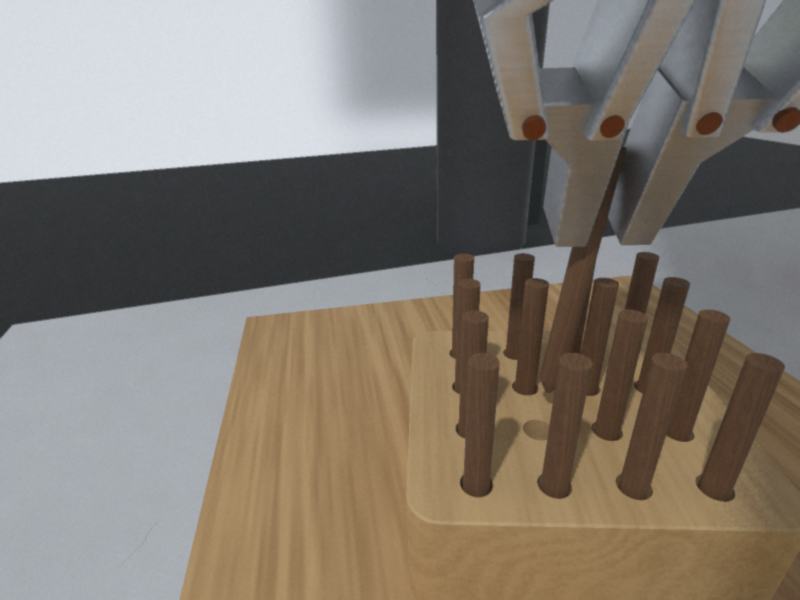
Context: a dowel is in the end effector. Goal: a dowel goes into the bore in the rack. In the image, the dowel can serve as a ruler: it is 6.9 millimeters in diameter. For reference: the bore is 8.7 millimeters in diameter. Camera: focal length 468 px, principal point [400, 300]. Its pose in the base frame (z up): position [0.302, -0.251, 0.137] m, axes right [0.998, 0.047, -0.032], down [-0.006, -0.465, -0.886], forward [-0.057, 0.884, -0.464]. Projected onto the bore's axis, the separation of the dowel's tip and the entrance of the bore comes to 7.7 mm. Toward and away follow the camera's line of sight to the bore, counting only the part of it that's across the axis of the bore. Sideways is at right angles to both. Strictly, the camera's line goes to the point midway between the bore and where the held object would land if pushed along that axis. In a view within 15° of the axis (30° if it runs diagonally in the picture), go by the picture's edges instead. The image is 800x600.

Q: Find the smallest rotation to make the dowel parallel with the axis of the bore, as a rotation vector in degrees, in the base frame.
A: [6, -8, 0]
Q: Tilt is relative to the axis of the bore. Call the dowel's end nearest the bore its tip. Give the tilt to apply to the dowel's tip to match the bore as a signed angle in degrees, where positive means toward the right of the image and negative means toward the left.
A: +5.4°
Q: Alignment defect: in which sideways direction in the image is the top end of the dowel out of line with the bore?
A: Right
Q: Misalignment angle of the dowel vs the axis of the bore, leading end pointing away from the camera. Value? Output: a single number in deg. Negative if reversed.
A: -8.1
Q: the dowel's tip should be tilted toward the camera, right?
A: no
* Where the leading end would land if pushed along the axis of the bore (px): [545, 411]
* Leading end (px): [547, 391]
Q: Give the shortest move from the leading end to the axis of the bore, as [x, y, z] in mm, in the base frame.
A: [-3.9, -8.3, 0.0]
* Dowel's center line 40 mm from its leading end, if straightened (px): [565, 271]
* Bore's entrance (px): [537, 429]
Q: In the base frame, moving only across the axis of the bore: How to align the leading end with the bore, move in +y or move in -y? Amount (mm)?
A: -y, 8.3 mm
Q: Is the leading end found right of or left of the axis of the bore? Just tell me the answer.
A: Right
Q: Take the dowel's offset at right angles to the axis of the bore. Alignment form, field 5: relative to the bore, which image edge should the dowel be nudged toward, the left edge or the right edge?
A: Left edge
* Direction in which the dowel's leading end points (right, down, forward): [-0.11, 0.92, 0.37]
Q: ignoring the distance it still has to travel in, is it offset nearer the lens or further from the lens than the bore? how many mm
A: further from the lens, 9.1 mm
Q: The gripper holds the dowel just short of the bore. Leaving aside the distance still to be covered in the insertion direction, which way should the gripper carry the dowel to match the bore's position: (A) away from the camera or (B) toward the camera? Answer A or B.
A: B
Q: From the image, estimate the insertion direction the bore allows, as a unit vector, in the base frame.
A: [0.00, 0.00, -1.00]
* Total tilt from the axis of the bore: 9.7 deg
